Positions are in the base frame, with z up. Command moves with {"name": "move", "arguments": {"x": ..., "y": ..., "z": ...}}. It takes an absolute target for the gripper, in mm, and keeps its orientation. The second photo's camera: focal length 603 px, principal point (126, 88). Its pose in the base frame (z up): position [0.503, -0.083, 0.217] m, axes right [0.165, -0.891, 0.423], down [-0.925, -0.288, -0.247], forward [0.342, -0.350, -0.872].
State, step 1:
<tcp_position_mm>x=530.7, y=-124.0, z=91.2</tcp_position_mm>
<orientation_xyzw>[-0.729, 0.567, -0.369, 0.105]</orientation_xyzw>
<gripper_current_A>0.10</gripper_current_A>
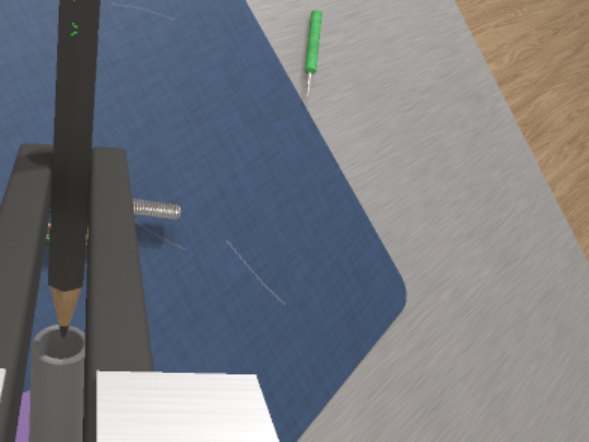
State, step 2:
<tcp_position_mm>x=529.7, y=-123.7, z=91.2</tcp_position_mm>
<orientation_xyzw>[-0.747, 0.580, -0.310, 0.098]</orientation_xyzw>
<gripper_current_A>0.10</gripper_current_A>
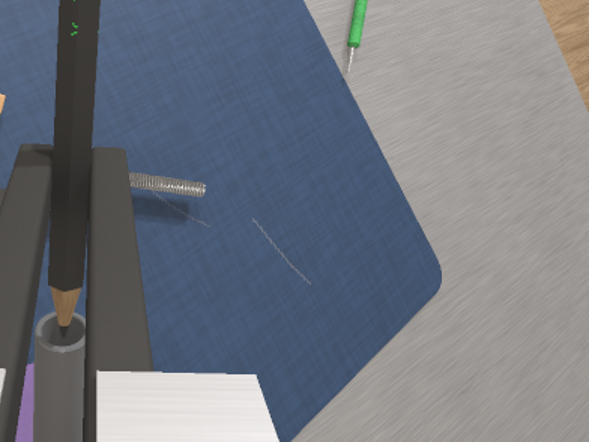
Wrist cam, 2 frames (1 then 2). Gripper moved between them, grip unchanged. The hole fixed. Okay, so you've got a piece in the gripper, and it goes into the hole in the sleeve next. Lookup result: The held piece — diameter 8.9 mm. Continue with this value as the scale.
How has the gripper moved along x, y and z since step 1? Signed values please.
x=-1.0, y=0.3, z=0.0
